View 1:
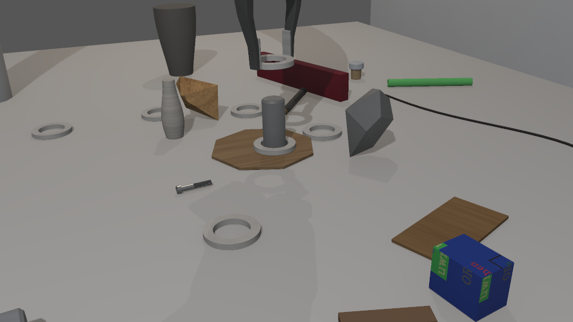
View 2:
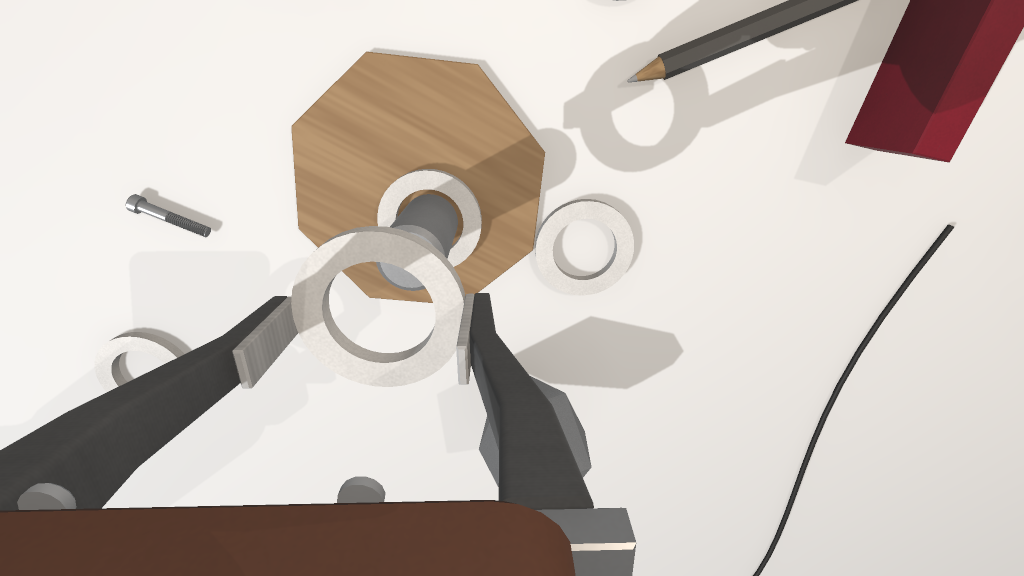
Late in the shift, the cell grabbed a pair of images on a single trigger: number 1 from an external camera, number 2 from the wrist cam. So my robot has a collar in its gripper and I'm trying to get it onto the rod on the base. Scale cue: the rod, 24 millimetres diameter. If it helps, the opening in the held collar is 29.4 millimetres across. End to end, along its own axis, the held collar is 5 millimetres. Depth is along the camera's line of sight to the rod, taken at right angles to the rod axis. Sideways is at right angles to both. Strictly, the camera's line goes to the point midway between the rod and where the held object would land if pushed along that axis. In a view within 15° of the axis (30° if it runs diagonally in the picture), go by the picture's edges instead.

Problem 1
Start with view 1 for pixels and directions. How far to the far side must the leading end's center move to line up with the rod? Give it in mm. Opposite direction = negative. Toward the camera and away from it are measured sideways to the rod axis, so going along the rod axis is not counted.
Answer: +1
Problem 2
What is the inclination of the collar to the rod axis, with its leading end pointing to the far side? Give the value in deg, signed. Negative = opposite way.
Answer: 0.0
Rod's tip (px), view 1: [273, 98]
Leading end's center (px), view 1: [271, 64]
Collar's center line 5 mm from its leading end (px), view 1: [271, 59]
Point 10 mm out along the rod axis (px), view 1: [272, 88]
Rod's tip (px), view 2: [409, 260]
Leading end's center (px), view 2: [383, 306]
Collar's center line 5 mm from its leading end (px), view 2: [379, 314]
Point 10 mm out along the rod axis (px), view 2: [403, 271]
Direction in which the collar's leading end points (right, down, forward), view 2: [-0.02, -0.39, 0.92]
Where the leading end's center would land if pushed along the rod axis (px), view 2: [407, 262]
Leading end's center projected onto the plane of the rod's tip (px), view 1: [273, 98]
